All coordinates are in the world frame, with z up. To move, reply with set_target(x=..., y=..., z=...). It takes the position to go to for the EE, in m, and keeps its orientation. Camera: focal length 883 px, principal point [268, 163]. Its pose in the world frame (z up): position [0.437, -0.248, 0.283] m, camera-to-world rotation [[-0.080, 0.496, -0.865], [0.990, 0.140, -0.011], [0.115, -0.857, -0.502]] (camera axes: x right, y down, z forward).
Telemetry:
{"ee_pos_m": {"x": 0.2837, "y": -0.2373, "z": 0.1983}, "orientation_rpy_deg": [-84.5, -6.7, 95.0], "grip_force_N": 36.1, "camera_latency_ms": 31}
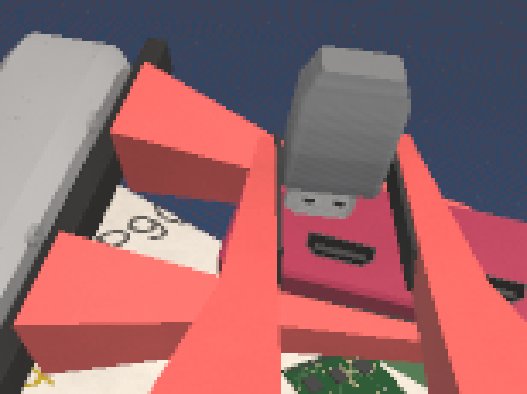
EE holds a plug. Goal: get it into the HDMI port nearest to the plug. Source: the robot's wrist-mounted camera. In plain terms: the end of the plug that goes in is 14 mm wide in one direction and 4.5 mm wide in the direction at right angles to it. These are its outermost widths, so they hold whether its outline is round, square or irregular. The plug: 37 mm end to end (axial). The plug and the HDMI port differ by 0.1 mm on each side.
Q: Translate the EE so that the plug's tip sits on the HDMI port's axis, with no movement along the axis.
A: set_target(x=0.2851, y=-0.2319, z=0.1981)
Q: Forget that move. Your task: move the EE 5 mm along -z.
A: set_target(x=0.2837, y=-0.2373, z=0.1933)
